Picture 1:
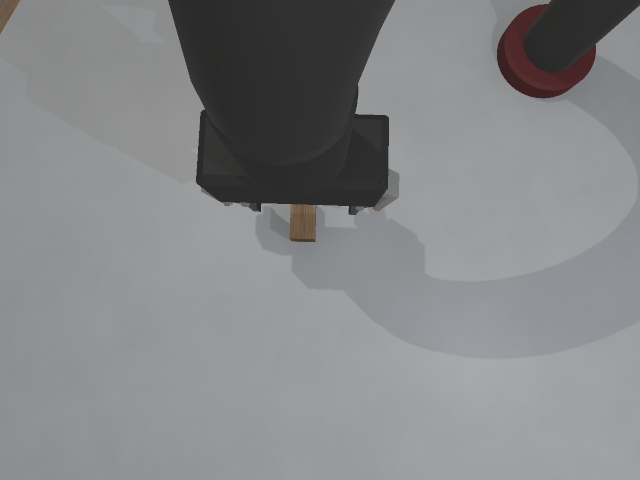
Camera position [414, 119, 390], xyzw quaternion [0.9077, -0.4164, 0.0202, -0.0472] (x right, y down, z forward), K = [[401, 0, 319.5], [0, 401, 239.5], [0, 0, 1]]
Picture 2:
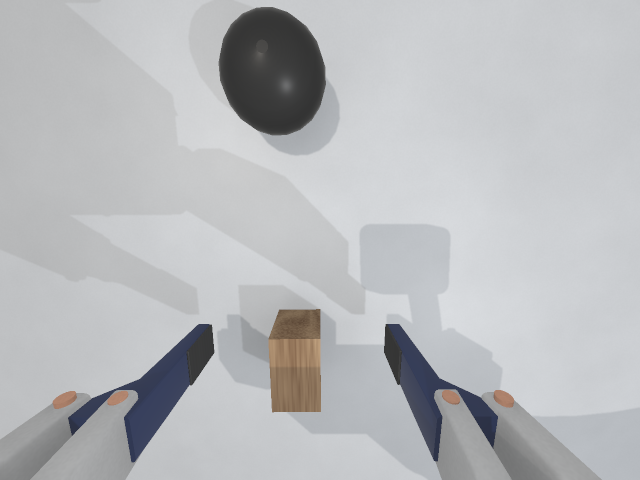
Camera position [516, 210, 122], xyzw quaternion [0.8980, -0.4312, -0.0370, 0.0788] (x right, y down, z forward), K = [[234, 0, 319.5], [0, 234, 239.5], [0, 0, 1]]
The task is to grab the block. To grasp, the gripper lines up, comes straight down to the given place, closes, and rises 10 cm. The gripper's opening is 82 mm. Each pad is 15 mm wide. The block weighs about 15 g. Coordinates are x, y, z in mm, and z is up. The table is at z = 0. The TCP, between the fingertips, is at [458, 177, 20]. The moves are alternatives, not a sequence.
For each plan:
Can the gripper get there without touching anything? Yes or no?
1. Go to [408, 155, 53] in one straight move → Yes
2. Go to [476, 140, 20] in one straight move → No
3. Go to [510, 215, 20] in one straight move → Yes
